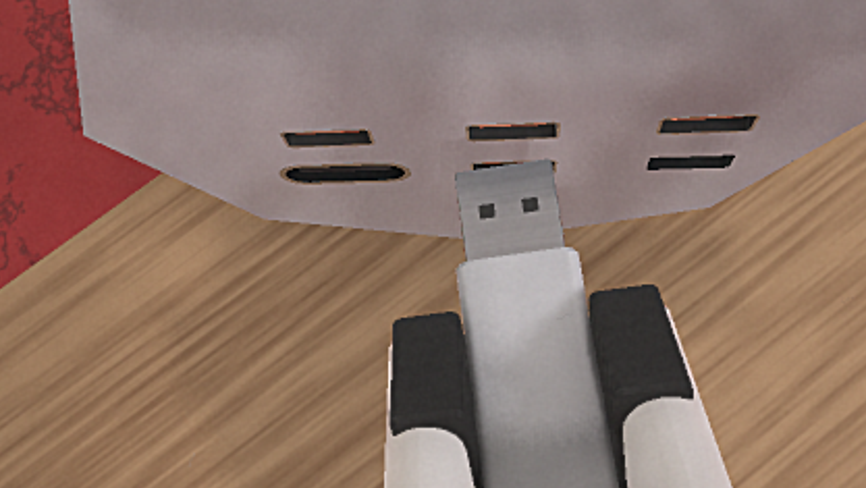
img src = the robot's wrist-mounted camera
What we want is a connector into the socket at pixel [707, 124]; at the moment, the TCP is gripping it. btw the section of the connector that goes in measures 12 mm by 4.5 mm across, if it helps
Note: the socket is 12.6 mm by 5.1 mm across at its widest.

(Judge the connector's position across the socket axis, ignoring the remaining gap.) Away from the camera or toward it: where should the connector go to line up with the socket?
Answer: Away from it
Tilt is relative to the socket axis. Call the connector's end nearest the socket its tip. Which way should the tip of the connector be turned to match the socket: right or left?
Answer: Right
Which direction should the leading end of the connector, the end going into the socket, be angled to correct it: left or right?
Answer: right
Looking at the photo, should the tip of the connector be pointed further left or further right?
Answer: It should be pointed further right.
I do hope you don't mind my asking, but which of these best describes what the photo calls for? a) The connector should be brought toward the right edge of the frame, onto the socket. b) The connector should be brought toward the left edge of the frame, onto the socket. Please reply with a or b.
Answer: a
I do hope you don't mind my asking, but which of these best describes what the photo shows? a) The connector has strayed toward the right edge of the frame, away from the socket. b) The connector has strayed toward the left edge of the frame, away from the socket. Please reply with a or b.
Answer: b
